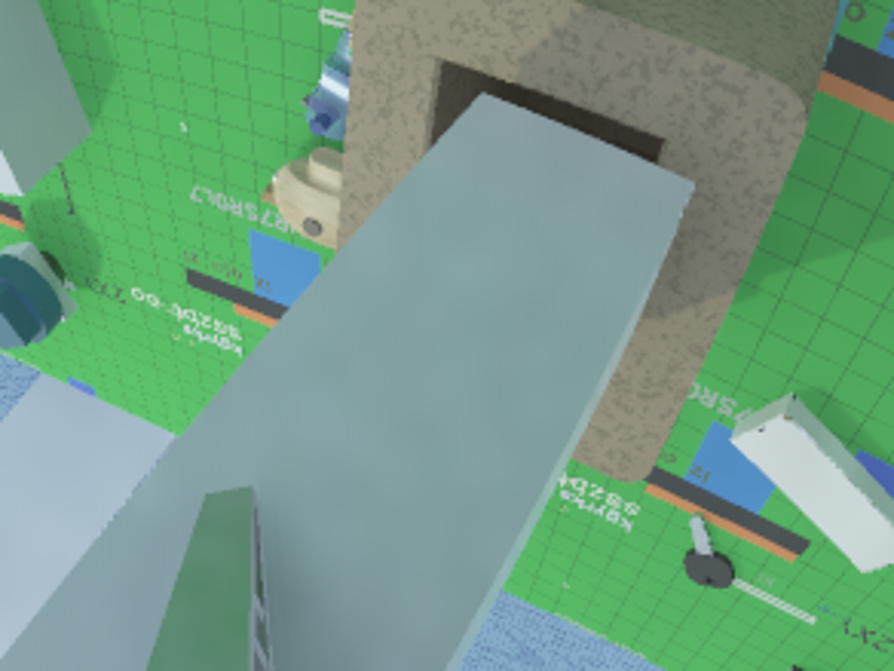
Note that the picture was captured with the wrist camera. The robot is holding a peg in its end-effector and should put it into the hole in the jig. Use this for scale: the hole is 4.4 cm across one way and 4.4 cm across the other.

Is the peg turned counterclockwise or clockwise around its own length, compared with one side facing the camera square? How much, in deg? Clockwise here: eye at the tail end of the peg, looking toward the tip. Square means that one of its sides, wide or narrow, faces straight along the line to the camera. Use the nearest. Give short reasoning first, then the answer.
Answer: Across its tip, its midline runs from [463, 179] to [660, 267]
Square to the camera, that would run from [469, 163] to [651, 282]
So it's rolled about 12° counterclockwise
Answer: 12 deg counterclockwise

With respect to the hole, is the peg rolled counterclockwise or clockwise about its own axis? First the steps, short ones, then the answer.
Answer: Across its tip, its midline runs from [463, 179] to [660, 267]
Matched to the hole, that would run from [463, 182] to [661, 264]
So it's rolled about 2° clockwise
Answer: clockwise

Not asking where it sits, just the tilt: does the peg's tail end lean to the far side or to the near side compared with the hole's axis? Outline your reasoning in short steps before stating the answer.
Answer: If it were straight, the peg would be seen about 36° from end-on
It's seen about 38° from end-on
Its tail end leans 38 - 36 = 2° to the far side, so its tip points to the near side
Answer: far side

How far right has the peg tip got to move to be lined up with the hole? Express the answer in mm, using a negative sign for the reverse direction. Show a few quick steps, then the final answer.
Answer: Tip at [561, 221], hole at [527, 193]
Gap along the axis ≈ 4.6 mm
Pushed straight in, it lands at [569, 210]
Its miss has a component of 43.5 px right
Scale that way ≈ 5.16 px/mm
Offset = 43.5 / 5.16 = 8.4 mm
Answer: -8.4

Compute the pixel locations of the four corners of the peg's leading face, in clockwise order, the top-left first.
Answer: [482, 92], [695, 183], [628, 341], [447, 256]

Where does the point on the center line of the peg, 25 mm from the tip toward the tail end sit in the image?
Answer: [513, 295]

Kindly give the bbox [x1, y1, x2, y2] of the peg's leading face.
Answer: [447, 92, 695, 341]
